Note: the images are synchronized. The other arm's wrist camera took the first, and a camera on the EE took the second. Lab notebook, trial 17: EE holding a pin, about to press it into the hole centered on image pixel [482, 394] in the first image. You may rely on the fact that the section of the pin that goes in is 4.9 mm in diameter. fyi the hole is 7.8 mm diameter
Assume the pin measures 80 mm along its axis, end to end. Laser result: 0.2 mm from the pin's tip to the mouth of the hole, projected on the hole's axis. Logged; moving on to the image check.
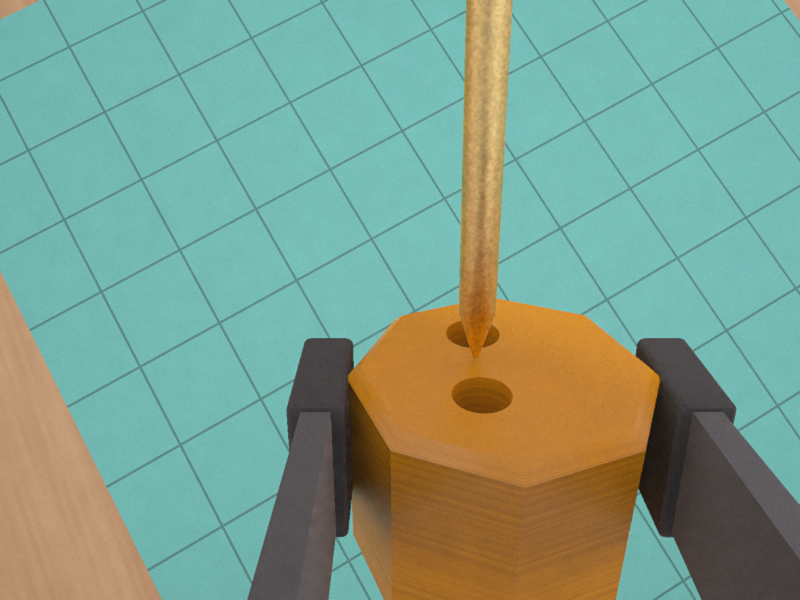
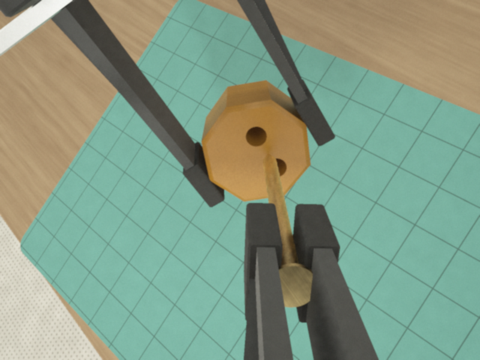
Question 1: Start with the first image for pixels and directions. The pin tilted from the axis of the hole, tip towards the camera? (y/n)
no

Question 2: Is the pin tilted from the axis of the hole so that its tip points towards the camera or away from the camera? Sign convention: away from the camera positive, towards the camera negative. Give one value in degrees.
2

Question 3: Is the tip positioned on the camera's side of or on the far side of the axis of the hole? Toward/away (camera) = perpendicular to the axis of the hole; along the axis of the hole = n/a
far side

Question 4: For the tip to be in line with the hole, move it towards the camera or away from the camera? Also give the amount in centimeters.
0.84 cm towards
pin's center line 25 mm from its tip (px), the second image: (273, 181)
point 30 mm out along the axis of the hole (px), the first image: (495, 169)
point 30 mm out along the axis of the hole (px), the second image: (260, 170)
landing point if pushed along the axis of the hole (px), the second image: (268, 154)

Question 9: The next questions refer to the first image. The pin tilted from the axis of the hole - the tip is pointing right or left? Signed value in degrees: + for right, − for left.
1

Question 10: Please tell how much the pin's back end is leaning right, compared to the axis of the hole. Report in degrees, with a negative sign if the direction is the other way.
-1

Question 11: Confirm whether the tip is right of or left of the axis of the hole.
left

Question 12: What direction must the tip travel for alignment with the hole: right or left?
right
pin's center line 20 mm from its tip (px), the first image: (480, 224)
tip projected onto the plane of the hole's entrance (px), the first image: (475, 358)
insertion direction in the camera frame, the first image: [0.00, 0.87, 0.49]
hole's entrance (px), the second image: (256, 136)
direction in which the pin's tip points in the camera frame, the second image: [-0.01, -0.41, 0.91]
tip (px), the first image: (475, 357)
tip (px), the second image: (268, 154)
